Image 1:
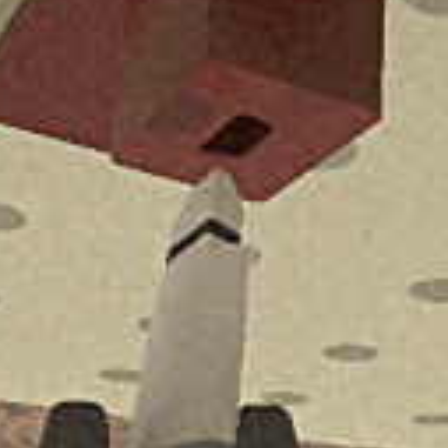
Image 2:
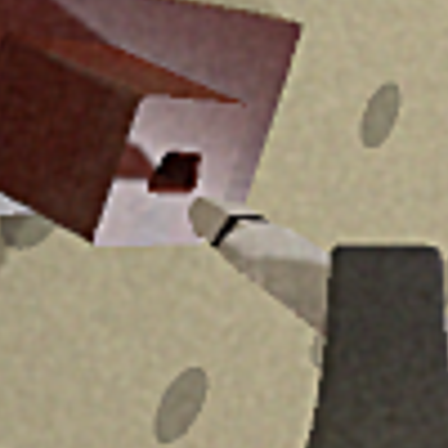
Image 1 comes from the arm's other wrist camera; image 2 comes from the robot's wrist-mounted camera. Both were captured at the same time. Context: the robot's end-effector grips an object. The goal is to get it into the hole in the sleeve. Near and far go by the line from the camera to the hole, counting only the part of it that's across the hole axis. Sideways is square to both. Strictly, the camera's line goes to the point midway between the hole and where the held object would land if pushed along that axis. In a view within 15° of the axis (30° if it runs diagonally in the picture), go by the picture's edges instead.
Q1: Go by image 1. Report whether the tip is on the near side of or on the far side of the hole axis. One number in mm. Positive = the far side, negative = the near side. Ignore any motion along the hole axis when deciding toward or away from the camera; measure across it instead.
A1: -0.8

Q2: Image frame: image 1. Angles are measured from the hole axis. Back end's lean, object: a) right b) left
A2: b

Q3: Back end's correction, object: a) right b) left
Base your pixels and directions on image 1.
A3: a

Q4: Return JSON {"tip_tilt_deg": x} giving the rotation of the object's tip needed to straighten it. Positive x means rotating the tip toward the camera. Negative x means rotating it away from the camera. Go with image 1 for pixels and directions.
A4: {"tip_tilt_deg": 6}

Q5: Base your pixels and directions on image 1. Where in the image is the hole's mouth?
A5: (239, 140)

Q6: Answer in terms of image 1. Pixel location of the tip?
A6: (215, 181)

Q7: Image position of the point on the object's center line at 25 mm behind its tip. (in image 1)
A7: (181, 416)

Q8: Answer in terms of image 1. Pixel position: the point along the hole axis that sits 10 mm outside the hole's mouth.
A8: (233, 233)

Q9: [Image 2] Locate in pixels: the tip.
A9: (201, 204)

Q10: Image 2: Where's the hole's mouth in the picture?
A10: (177, 172)

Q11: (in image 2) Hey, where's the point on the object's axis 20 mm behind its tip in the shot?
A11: (317, 284)

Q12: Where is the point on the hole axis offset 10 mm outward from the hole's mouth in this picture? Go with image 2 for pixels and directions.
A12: (237, 202)

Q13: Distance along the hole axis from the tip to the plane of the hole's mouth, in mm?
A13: 4.9 mm

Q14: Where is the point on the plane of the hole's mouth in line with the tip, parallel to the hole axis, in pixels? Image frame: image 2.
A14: (172, 189)

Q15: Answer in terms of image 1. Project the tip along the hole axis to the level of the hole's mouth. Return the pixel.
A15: (218, 135)

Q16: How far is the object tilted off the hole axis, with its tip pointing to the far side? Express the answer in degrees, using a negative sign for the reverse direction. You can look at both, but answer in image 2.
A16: 2

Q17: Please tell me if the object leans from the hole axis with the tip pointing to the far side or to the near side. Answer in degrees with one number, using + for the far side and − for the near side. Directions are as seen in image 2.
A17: 2
